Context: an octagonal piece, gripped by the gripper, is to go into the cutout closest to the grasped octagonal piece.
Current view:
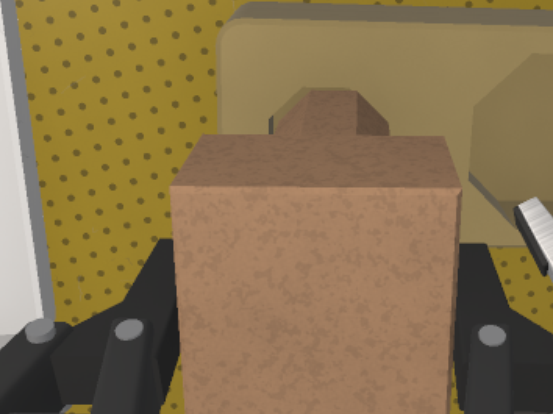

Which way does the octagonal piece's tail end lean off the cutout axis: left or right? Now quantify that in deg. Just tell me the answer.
3 degrees left

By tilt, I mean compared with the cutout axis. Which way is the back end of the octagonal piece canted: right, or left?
It's canted left.

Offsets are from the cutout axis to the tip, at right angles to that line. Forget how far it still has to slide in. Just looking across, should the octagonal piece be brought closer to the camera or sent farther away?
farther away

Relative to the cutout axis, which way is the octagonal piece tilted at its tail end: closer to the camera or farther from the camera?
Farther

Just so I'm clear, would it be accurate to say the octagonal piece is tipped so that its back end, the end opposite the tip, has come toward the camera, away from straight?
No

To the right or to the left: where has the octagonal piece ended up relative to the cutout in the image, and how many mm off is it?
To the right, 2.8 mm

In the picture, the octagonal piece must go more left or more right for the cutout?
More left
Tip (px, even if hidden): (333, 141)
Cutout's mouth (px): (324, 141)
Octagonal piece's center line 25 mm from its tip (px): (331, 169)
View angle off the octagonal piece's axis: 18 degrees
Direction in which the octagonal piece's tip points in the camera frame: [-0.02, -0.30, 0.95]
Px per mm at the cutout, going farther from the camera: 3.0
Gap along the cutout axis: 8.4 mm
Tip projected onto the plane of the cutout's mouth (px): (333, 134)
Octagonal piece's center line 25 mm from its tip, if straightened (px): (335, 167)
